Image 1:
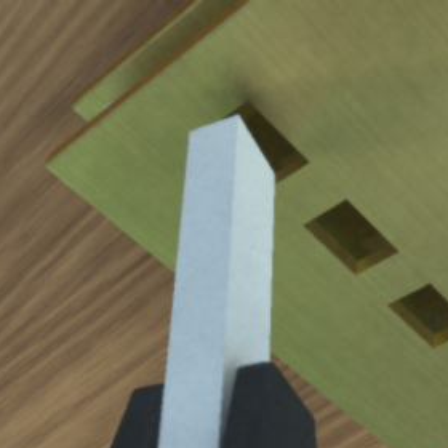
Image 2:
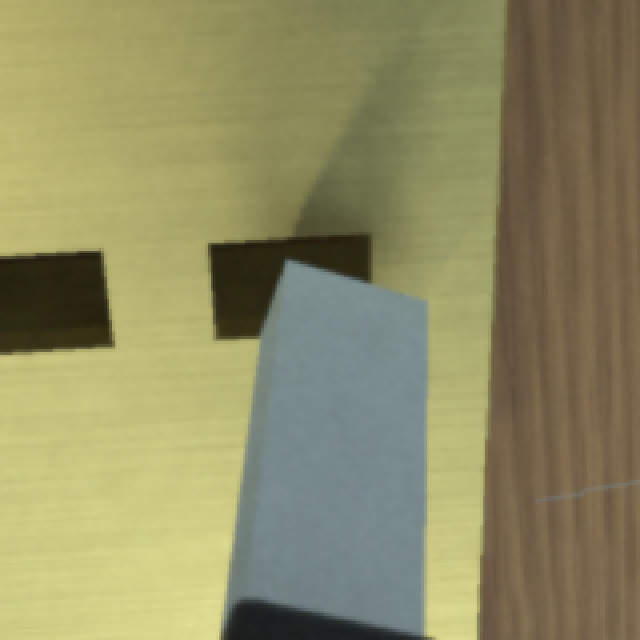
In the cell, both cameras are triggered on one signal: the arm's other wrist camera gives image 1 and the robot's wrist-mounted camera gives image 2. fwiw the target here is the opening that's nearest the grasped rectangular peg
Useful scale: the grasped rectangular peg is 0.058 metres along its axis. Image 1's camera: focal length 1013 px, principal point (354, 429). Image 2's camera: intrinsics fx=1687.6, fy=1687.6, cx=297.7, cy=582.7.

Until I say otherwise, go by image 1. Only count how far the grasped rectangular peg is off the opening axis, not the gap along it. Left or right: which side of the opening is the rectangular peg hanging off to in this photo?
left
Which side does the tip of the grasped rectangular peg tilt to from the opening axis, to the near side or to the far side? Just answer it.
Near side
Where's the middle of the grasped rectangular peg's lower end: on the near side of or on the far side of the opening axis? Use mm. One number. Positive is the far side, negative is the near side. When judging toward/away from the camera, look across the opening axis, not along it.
-1.9
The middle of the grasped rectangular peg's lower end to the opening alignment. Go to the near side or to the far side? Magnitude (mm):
Far side, 1.9 mm
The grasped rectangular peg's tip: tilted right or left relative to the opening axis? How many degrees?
Left, 8°
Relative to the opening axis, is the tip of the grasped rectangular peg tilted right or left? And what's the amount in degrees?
Left, 8°
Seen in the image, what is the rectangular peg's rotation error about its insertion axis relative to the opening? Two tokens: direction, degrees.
clockwise 19
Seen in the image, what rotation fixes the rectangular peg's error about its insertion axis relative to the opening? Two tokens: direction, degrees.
anticlockwise 19
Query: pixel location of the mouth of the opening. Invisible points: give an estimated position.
(257, 147)
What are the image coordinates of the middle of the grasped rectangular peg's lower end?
(233, 153)
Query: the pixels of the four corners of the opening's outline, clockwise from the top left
(204, 132), (248, 100), (310, 162), (266, 190)
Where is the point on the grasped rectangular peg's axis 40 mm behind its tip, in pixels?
(217, 398)
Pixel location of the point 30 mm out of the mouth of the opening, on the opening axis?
(219, 302)
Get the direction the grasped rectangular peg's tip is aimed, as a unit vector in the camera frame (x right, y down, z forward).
[-0.02, -0.83, 0.55]
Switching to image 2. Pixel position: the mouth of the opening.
(292, 287)
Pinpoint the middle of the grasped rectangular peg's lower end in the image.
(343, 318)
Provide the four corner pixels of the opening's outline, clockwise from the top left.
(207, 243), (372, 232), (372, 330), (215, 340)
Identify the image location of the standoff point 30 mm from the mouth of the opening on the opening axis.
(322, 530)
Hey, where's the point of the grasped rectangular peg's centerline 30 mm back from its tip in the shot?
(322, 596)
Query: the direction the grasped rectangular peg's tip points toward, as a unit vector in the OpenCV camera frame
[0.06, -0.68, 0.73]
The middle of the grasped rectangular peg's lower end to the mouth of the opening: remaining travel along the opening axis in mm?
5.1 mm
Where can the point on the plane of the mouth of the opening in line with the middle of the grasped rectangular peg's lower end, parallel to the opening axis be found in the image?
(337, 284)
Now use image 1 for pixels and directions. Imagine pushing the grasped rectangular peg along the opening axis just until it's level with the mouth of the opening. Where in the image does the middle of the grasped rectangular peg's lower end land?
(239, 130)
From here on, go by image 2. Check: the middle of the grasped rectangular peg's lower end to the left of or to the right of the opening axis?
Right
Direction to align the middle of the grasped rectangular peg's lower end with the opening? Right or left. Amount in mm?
Left, 3.5 mm
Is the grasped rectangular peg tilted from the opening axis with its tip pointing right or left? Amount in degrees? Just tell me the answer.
Right, 8°
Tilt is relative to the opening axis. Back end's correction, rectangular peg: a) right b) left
a
